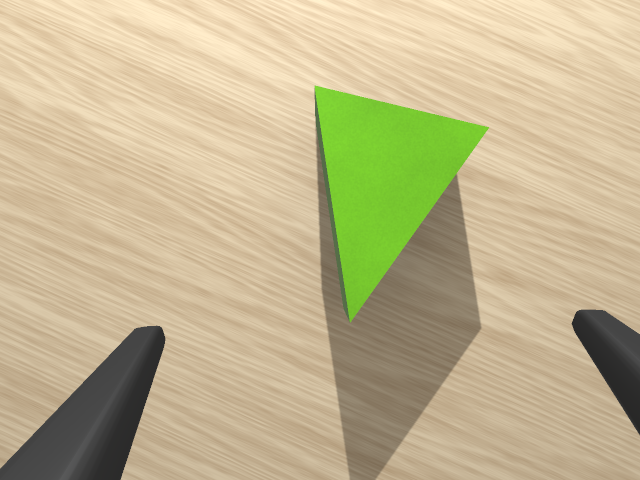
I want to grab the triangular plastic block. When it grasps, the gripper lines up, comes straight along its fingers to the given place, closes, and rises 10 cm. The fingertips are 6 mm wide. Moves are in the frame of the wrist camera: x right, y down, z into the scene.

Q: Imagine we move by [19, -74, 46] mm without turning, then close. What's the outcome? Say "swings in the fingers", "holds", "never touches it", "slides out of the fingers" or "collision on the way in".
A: never touches it
